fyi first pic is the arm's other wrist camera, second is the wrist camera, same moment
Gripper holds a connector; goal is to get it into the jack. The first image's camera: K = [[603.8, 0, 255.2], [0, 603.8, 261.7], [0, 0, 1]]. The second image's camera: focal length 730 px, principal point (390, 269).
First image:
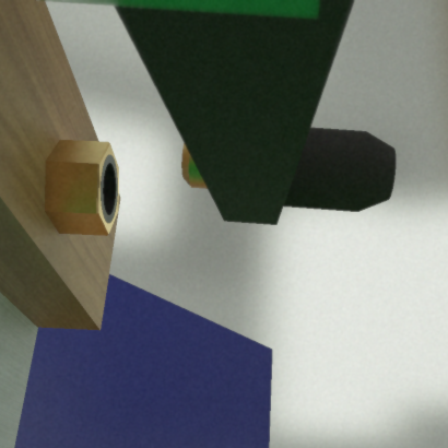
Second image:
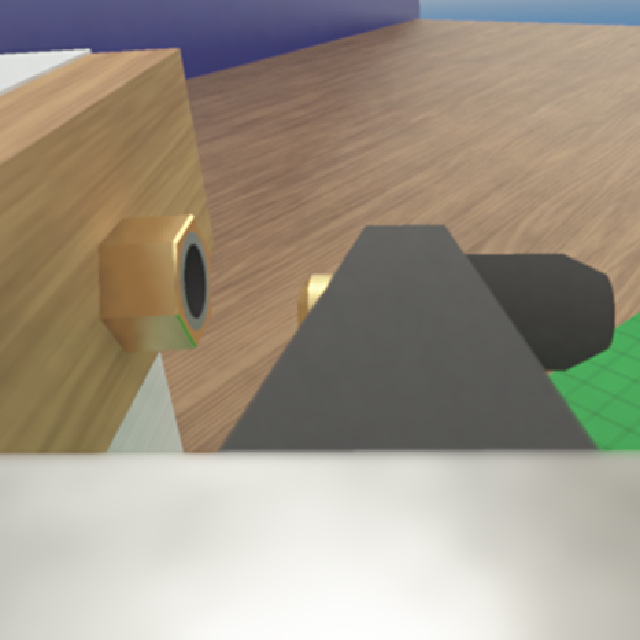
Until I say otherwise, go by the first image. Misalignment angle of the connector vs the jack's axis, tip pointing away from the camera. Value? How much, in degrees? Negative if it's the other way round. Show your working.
If it were straight, the connector would be seen about 83° from end-on
It's seen about 81° from end-on
Its back end leans 83 - 81 = 2° toward the camera, so its tip points away from the camera
So: 2

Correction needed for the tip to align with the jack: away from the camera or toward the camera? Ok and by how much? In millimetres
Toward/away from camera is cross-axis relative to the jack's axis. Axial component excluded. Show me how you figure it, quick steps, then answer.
The first image: tip at (184, 159), jack at (109, 189)
The second image: tip at (301, 314), jack at (195, 281)
Let g be the gap along the axis, d the offset away from the first image's camera, and s the offset downward in the first image
s ≈ -8.4 mm
In the first image it looks 17.7 mm out along the axis: 0.97 g + 0.25 d + 0.01 s = 17.7
In the second image it looks 6.4 mm across the axis (down is positive): -0.84 d + 0.54 s = 6.4
Solving: g = 21.7 mm, d = -13.0 mm
So: away, 13.0 mm
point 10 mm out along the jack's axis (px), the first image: (146, 190)
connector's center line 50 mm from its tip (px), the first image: (390, 174)
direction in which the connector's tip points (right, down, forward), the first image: [-1.00, -0.08, 0.03]
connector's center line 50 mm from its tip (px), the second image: (604, 311)
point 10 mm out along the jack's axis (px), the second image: (248, 278)
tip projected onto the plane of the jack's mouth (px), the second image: (172, 320)
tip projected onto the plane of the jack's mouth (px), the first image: (96, 155)
